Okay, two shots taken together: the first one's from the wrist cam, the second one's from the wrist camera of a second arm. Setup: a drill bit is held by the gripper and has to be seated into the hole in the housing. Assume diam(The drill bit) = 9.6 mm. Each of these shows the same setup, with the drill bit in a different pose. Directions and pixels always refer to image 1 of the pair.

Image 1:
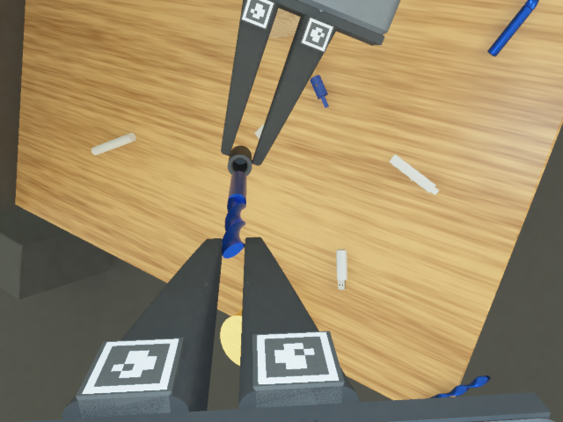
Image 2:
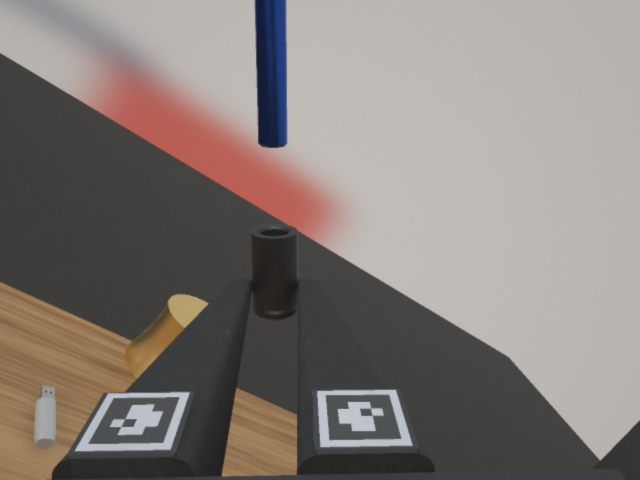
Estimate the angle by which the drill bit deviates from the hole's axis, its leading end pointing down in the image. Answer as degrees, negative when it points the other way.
0.0
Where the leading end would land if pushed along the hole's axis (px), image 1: (239, 166)

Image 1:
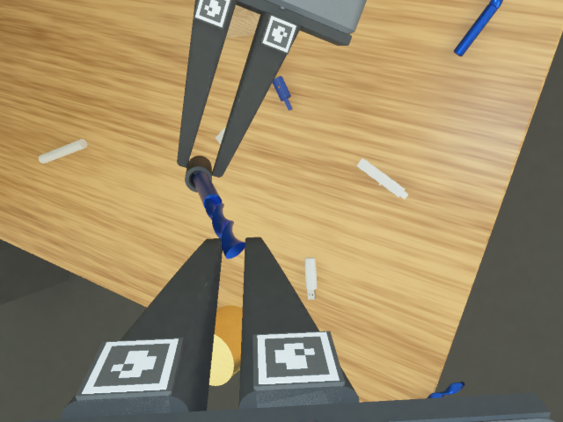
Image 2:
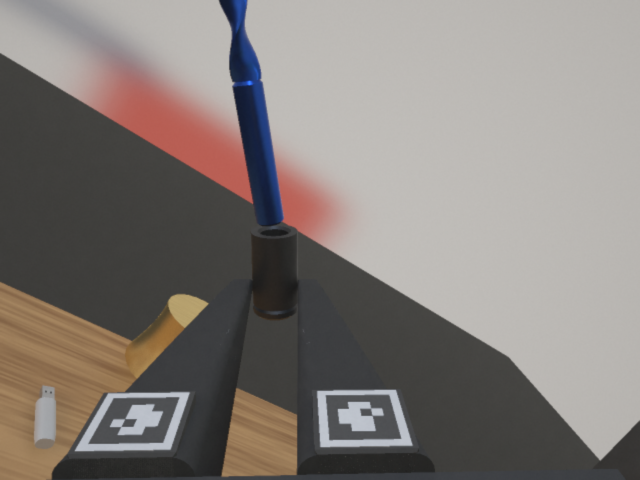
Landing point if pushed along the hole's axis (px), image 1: (201, 177)

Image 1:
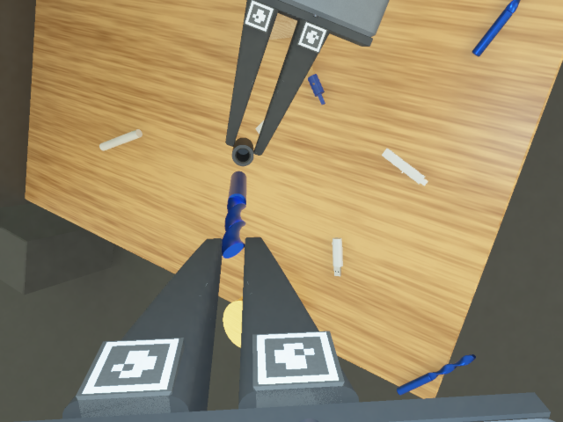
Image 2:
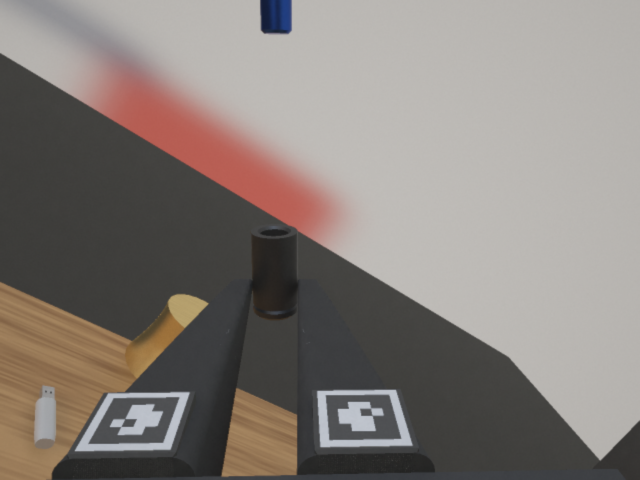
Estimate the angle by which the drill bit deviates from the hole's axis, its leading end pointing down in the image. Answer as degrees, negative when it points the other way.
0.0
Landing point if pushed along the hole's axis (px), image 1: (240, 155)
